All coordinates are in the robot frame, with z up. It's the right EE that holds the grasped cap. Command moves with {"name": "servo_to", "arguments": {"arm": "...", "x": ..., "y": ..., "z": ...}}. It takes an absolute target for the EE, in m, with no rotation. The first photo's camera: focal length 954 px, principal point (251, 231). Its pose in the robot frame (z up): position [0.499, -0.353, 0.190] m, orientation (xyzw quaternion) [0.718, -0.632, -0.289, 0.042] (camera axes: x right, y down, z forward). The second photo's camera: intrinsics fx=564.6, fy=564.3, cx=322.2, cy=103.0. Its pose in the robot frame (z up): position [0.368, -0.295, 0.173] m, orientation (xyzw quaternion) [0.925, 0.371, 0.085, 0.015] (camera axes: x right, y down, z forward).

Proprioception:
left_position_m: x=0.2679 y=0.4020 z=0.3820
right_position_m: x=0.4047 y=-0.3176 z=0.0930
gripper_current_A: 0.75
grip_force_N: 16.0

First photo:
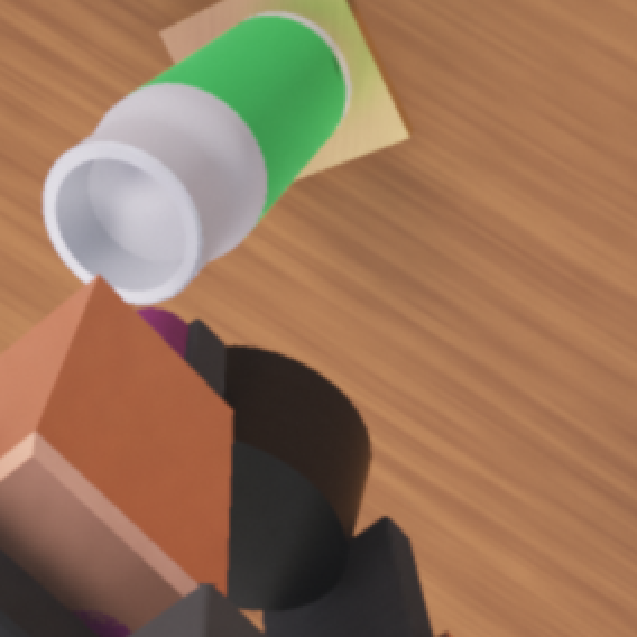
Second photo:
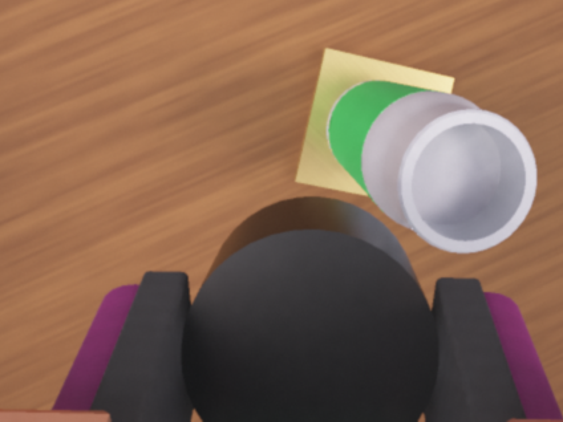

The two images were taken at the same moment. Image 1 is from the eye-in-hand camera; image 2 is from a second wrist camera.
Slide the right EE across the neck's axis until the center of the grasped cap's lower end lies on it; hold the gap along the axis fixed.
{"name": "servo_to", "arguments": {"arm": "right", "x": 0.4217, "y": -0.2828, "z": 0.0930}}
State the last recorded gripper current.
0.75 A
